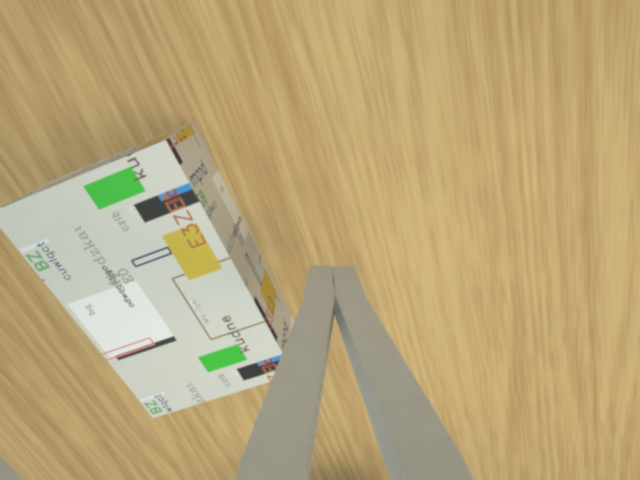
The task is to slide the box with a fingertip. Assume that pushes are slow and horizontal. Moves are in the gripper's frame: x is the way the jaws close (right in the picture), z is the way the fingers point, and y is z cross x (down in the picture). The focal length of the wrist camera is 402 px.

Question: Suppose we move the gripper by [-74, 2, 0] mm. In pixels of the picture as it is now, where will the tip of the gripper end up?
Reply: [154, 278]

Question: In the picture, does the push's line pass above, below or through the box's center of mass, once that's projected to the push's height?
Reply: Above it

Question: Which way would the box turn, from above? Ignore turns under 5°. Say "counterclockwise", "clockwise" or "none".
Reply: counterclockwise
